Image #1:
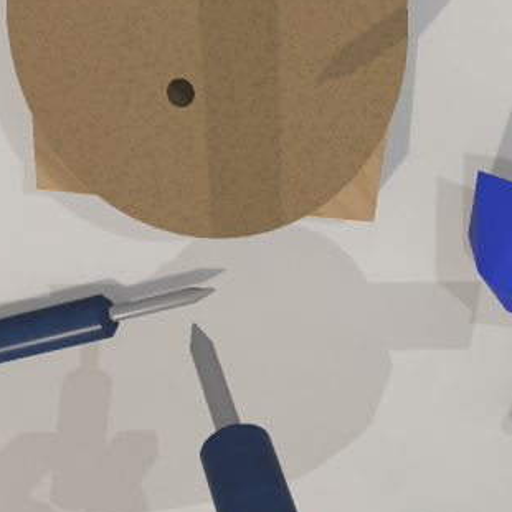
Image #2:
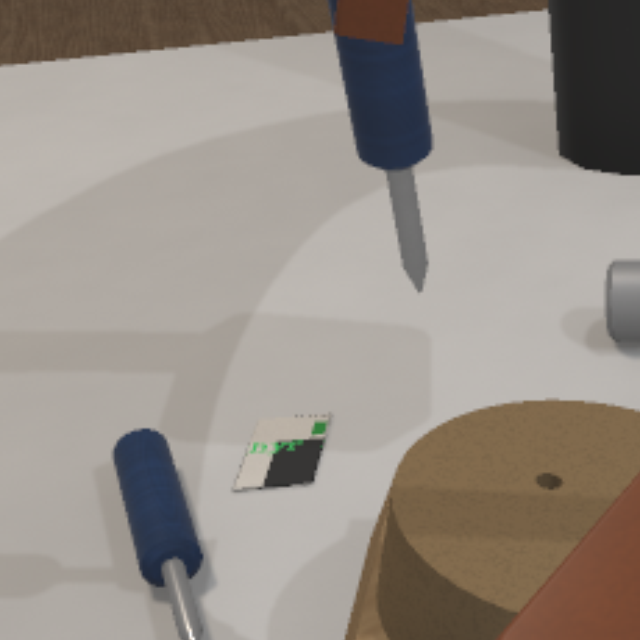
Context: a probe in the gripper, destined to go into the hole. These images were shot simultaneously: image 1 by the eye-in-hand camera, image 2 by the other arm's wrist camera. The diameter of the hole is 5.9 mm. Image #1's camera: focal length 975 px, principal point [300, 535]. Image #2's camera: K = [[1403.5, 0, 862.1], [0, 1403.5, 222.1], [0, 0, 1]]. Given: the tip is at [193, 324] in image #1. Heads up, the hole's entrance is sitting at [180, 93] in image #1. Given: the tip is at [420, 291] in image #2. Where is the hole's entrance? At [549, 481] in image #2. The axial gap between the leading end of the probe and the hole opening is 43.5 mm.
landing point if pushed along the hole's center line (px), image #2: [391, 482]
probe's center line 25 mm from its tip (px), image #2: [402, 189]
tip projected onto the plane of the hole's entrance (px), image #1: [207, 238]
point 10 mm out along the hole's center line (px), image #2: [556, 441]
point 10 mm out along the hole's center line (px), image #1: [176, 106]

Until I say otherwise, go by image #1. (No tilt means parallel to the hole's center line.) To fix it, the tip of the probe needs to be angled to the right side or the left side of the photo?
It needs to be angled to the right side.

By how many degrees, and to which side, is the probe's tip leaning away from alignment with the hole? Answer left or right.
19 degrees, left

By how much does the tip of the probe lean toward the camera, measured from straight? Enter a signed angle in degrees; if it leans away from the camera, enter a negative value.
9°

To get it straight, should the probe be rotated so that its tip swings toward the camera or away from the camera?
Away from the camera

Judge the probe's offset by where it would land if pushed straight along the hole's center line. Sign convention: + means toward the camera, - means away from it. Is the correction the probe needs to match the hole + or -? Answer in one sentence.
The correction is +.

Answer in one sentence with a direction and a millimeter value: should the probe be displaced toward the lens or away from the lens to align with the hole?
It should be displaced 29.5 mm toward the lens.
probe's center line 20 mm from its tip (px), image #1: [216, 393]
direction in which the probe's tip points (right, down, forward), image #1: [-0.28, -0.77, 0.58]

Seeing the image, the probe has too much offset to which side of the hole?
The right

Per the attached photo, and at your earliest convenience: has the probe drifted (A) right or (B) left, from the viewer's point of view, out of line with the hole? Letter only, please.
A
